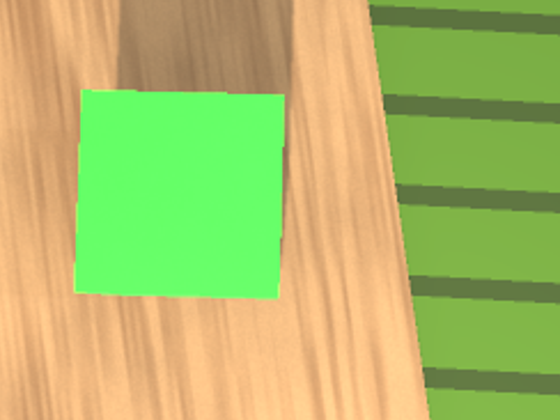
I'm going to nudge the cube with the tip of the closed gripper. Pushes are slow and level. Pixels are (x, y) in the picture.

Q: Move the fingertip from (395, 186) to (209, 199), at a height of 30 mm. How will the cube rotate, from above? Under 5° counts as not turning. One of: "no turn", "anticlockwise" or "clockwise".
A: no turn

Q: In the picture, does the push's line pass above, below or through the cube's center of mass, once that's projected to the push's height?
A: Through it

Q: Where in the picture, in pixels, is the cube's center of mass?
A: (189, 205)
